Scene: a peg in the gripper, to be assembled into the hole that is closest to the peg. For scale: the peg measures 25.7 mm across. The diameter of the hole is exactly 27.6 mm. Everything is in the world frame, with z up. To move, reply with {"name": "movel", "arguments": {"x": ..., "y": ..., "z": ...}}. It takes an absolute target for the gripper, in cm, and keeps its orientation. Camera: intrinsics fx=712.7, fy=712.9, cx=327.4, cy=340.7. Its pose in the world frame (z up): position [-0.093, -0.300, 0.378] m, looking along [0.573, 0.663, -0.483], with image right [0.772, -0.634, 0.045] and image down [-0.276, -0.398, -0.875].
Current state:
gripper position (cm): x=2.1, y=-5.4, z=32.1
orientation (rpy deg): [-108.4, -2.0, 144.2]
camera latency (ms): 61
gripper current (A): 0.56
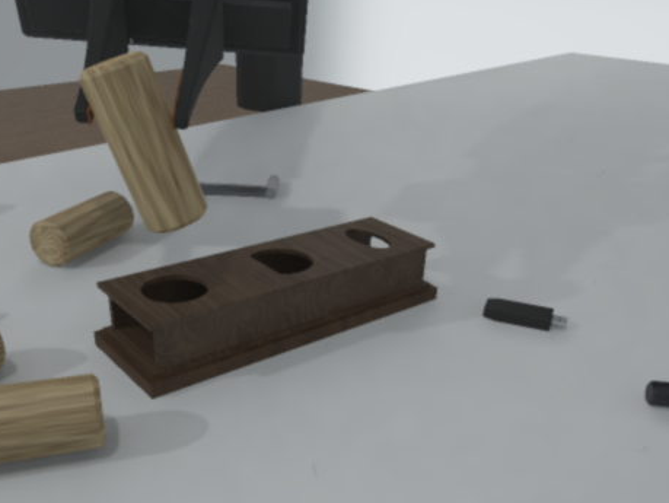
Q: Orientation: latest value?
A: [-108.4, -2.0, 144.2]
